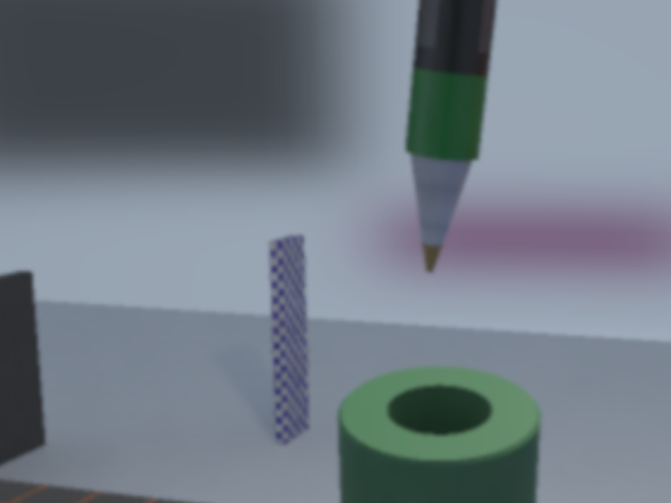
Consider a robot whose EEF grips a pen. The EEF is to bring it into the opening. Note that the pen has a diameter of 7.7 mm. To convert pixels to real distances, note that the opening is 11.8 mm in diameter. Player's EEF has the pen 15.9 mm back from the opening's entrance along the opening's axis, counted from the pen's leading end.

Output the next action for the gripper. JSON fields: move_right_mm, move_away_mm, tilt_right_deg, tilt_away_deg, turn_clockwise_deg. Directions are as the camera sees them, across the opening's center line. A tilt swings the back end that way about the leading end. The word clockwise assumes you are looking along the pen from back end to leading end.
{"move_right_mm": 1.2, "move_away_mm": -0.9, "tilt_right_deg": -6, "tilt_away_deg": -5, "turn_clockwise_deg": 0}
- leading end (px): [429, 271]
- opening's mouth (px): [439, 409]
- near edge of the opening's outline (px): [439, 435]
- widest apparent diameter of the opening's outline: 106 px
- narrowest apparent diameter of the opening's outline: 50 px
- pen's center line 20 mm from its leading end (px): [449, 79]
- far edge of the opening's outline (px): [439, 384]
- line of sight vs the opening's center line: 62°
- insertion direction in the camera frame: [-0.02, 0.93, 0.38]
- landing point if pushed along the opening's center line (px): [429, 404]
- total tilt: 8°
